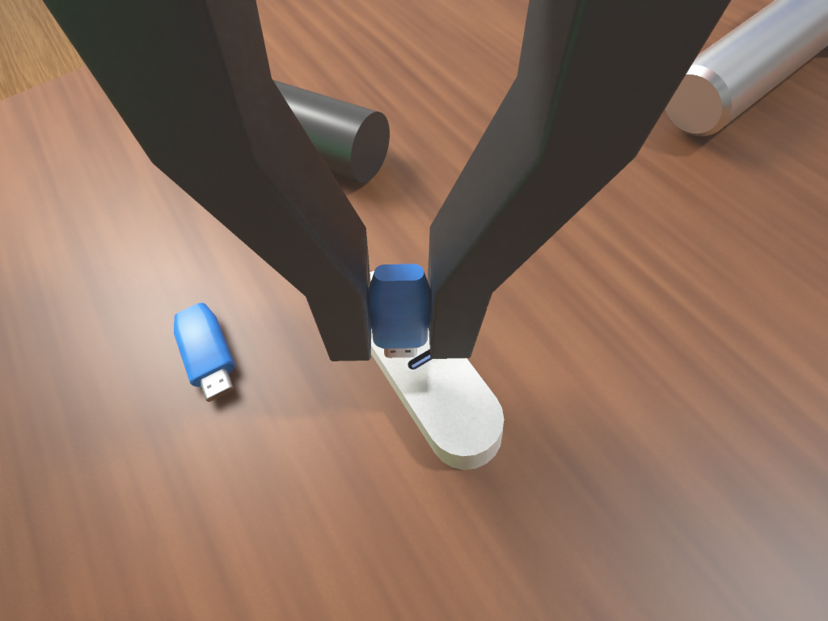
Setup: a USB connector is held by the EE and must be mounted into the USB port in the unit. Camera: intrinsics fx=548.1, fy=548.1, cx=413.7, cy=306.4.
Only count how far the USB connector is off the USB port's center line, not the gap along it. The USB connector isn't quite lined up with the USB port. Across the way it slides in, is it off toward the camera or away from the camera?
toward
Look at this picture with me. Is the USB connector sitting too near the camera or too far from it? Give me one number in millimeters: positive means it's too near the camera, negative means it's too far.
+0.8 mm
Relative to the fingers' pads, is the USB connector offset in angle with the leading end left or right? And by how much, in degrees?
0°
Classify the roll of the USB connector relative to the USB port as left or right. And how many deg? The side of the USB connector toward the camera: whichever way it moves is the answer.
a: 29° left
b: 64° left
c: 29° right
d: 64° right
a
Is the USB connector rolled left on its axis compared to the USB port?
Yes
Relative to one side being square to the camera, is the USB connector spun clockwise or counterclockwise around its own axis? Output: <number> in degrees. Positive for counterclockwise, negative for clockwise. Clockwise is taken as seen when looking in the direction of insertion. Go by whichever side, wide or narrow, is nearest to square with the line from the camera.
0
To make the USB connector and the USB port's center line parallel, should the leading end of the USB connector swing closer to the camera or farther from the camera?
Farther
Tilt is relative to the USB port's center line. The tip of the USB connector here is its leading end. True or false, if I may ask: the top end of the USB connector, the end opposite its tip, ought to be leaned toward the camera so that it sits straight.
True
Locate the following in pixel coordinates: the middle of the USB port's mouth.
(422, 358)
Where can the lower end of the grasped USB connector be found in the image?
(400, 354)
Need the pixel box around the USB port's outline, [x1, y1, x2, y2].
[407, 348, 437, 369]
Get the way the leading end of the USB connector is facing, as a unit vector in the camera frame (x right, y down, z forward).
[-0.01, 0.59, 0.81]
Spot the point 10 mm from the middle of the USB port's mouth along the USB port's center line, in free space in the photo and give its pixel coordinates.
(419, 340)
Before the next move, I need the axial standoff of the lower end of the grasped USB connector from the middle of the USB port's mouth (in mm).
6.9 mm
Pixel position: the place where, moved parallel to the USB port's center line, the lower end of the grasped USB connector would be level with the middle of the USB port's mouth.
(403, 366)
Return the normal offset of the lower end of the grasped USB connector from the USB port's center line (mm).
5.4 mm
